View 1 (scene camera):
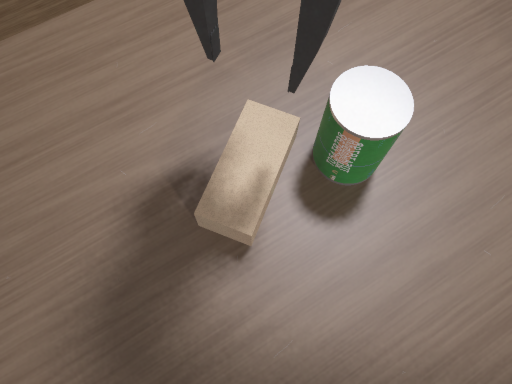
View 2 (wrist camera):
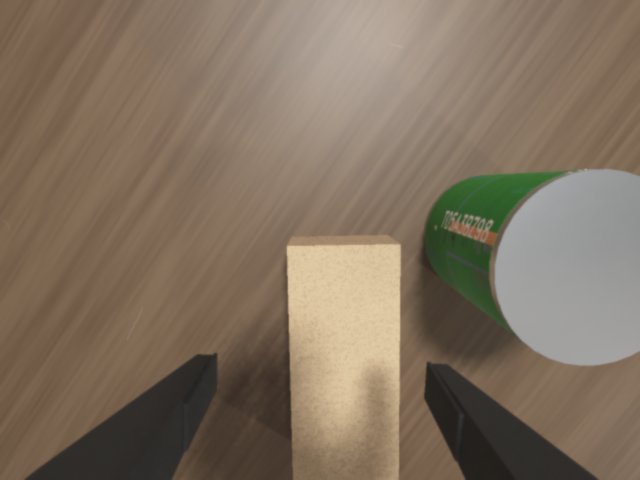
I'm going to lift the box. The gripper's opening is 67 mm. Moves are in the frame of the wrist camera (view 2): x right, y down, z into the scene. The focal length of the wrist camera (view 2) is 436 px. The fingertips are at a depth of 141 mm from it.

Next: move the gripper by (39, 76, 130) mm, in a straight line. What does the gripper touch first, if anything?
The box

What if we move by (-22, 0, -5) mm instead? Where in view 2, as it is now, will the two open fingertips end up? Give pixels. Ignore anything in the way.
(141, 376) and (357, 384)

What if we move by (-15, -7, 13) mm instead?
(185, 339) and (374, 347)

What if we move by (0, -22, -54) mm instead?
(153, 342) and (490, 355)

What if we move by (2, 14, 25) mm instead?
(237, 388) and (413, 394)
